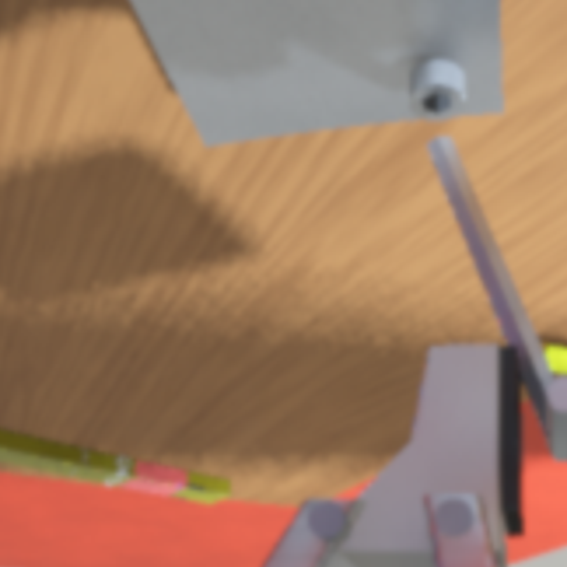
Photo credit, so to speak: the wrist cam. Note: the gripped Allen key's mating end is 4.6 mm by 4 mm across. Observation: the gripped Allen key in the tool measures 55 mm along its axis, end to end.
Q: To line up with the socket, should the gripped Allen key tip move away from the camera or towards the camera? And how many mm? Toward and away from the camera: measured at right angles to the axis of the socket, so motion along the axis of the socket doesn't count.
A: towards, 3.5 mm
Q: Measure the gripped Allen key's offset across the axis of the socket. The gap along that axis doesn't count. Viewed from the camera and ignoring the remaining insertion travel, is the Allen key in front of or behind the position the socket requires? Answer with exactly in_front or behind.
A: behind
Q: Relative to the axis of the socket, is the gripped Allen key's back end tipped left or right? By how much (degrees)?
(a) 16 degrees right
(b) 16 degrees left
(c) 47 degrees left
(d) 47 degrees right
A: a
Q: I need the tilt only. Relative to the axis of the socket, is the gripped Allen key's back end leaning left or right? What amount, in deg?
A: right, 16 degrees
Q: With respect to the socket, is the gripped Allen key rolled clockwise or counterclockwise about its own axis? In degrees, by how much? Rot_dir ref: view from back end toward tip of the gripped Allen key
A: Hard to tell from this view: somewhere between 11 degrees clockwise and 33 degrees counterclockwise. I'd look again from closer, or from another side.
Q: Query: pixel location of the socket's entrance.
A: (436, 103)
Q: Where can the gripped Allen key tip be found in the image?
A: (439, 143)
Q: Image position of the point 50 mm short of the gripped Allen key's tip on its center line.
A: (558, 427)
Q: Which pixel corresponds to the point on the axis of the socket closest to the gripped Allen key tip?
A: (437, 129)
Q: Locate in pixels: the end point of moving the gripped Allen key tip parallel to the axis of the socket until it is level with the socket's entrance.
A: (438, 117)
